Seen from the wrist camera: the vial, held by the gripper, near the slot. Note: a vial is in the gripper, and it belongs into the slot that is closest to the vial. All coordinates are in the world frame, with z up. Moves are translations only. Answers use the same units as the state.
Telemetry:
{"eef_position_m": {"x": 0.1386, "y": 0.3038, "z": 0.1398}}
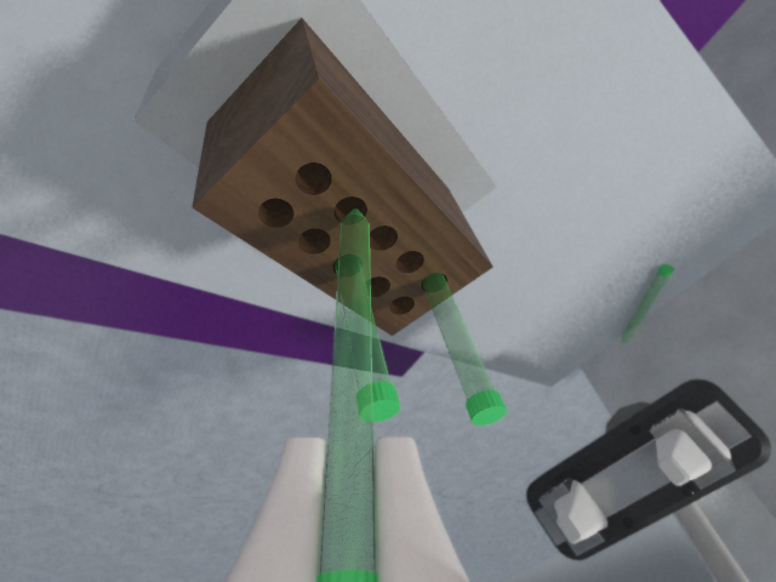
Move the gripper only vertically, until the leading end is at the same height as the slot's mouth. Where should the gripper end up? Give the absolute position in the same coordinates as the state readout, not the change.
{"x": 0.1386, "y": 0.3038, "z": 0.1395}
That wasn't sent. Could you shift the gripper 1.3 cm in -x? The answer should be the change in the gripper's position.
{"x": -0.0130, "y": 0.0000, "z": 0.0000}
